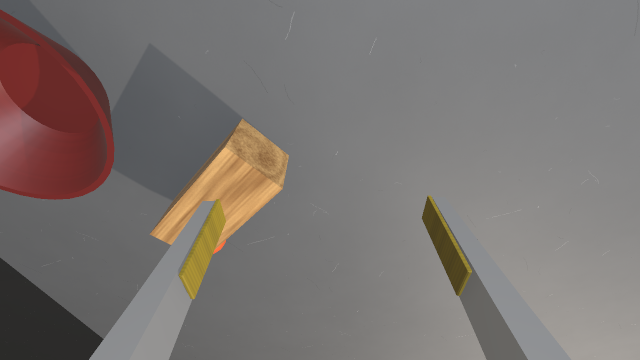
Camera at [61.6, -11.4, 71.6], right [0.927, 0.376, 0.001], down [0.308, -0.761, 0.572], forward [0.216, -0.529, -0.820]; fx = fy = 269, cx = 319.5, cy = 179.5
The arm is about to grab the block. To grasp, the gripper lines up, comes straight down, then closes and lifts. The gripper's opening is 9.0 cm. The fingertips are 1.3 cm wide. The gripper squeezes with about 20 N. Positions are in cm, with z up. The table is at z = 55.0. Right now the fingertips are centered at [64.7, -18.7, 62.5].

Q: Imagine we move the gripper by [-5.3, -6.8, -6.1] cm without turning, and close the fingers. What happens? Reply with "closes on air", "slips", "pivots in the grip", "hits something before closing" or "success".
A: success

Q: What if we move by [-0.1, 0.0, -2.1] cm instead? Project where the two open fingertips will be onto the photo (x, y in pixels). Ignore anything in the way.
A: [233, 183] and [410, 180]
